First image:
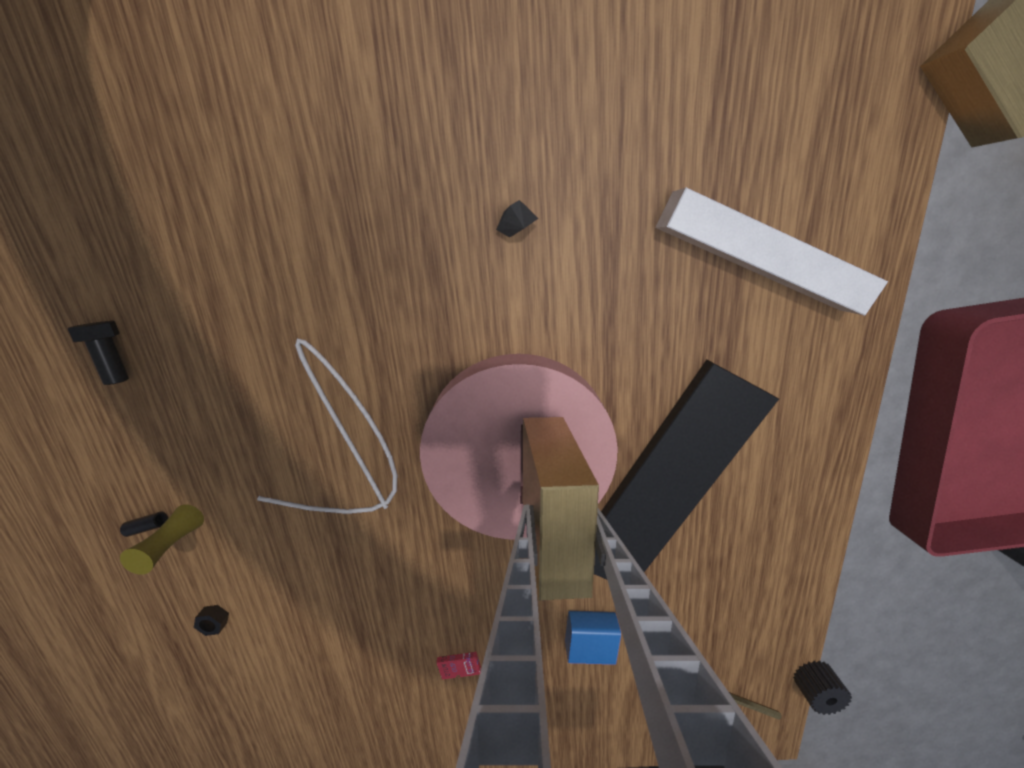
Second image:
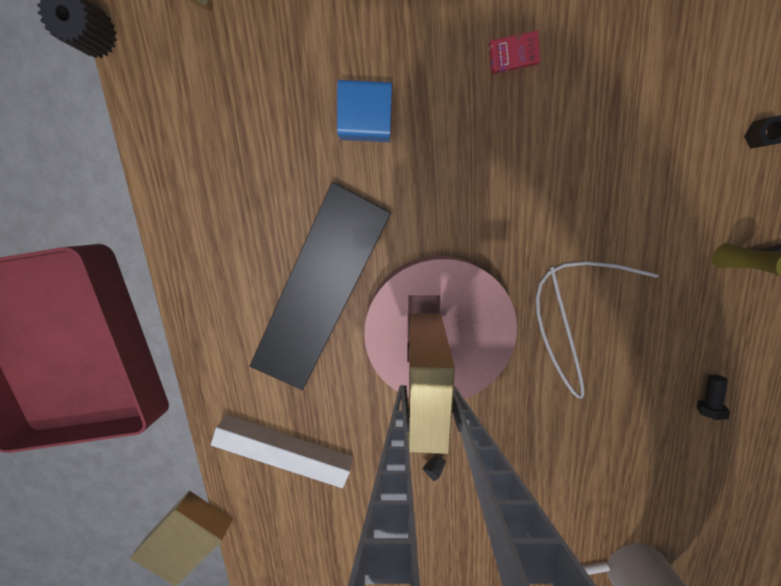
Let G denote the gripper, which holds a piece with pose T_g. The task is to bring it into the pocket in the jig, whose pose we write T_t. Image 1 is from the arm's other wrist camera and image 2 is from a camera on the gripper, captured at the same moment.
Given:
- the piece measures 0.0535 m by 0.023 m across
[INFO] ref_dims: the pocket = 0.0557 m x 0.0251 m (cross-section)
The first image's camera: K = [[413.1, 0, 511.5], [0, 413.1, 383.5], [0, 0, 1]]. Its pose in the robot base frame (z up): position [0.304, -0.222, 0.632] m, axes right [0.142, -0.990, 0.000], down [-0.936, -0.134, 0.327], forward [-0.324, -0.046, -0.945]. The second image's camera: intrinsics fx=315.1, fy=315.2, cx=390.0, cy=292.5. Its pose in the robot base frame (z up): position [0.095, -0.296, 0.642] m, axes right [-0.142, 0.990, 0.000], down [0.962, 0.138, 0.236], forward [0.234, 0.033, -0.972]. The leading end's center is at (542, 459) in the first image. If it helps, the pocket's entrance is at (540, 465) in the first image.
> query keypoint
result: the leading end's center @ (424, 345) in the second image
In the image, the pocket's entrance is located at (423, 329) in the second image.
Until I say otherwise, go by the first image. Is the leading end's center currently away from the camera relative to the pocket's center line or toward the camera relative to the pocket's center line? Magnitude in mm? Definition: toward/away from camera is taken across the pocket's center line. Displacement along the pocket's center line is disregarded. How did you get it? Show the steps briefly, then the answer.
The first image: leading end at (542, 459), pocket at (540, 465)
The second image: leading end at (424, 345), pocket at (423, 329)
Let g be the gap along the axis, d the offset away from the first image's camera, and s the offset to the right in the first image
s ≈ 1.3 mm
In the first image it looks -3.4 mm out along the axis: 0.51 g + 0.86 d = -3.4
In the second image it looks 12.0 mm out along the axis: 0.36 g - 0.92 d - 0.14 s = 12.0
Solving: g = 9.4 mm, d = -9.5 mm
Answer: 9.5 mm toward

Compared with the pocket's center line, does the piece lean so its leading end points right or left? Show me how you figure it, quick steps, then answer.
Leading end at (542, 459)
50 mm back along its center line: (556, 506)
If it were straight, that would be at (549, 512)
The difference has a component of 7.4 px right
At about 2.11 px/mm, that's 7.4 / 2.11 = 3.5 mm
Its rear end leans asin(3.5 / 50) = 4° that way, so its leading end points left
Answer: left

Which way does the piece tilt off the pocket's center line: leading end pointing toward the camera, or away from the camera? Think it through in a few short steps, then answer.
If it were straight, the piece would be seen about 30° from end-on
It's seen about 27° from end-on
Its rear end leans 30 - 27 = 3° toward the camera, so its leading end points away from the camera
Answer: away
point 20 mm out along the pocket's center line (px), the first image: (543, 483)
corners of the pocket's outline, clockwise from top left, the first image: (520, 424), (562, 424), (559, 504), (520, 504)
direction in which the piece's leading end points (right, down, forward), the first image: [-0.06, -0.27, 0.96]
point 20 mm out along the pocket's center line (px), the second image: (426, 339)
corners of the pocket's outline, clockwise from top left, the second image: (408, 295), (440, 295), (438, 361), (407, 361)
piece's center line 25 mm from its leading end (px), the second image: (425, 361)
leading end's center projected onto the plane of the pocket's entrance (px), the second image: (423, 340)
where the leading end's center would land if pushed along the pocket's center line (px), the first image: (541, 451)

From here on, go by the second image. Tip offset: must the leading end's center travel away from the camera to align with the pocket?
no

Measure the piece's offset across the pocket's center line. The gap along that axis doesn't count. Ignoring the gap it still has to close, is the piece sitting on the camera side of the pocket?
No

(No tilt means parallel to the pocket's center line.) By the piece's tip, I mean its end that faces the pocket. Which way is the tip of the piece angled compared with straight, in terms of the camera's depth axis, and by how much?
Toward the camera, 2°

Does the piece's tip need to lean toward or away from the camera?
It needs to lean away from the camera.
